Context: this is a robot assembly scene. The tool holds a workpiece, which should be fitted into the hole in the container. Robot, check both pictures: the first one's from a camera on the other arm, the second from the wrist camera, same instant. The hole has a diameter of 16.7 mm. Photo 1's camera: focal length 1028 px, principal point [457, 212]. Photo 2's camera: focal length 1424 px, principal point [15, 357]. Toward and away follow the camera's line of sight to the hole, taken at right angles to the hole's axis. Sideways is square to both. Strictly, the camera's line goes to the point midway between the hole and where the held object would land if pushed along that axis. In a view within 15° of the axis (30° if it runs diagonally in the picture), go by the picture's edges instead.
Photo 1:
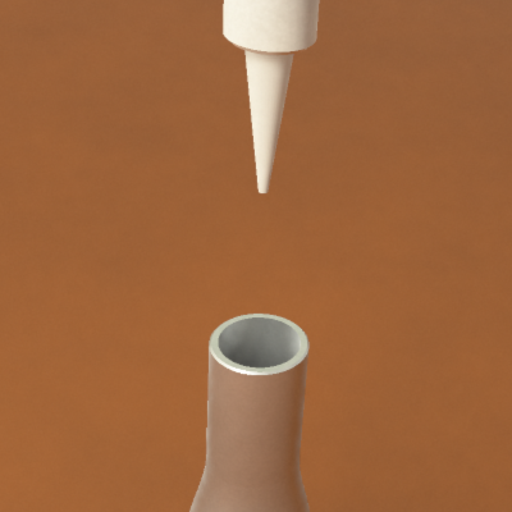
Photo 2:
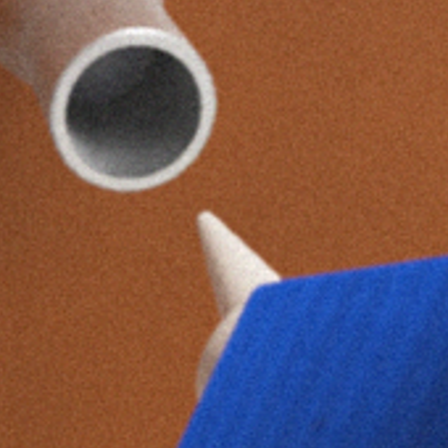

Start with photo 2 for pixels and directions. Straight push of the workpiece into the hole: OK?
Yes. It's lined up and straight, so slide it straight in.
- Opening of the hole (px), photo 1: [259, 341]
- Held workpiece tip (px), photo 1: [263, 191]
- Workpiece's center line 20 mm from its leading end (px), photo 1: [267, 93]
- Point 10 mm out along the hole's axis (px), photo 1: [261, 302]
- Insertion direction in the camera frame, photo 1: [-0.14, 0.86, 0.49]
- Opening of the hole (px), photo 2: [133, 113]
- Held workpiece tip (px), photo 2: [205, 221]
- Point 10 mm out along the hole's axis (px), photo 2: [149, 142]
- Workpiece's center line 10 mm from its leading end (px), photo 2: [230, 263]
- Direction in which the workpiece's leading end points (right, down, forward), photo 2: [-0.11, -0.47, 0.88]
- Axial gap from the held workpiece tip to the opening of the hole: 36.2 mm
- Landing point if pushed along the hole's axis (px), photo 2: [137, 103]
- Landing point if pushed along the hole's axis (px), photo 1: [255, 344]
